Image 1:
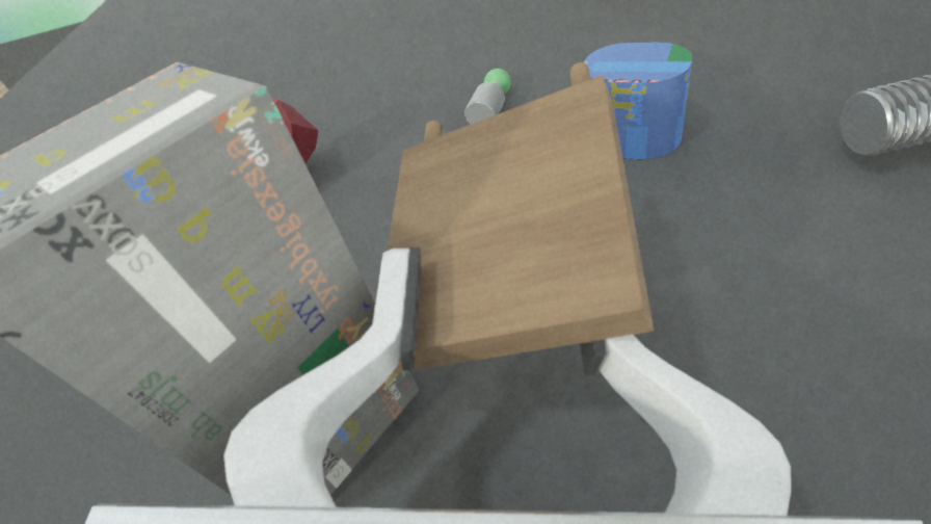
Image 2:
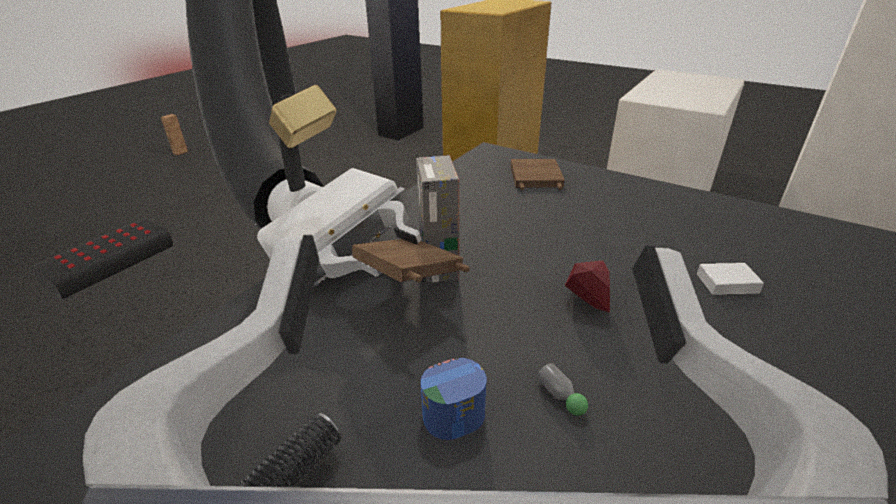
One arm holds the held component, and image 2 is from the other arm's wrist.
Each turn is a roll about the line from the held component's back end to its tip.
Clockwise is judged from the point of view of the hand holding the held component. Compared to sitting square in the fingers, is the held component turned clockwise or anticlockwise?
Anticlockwise
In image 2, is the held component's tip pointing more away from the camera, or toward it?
Toward
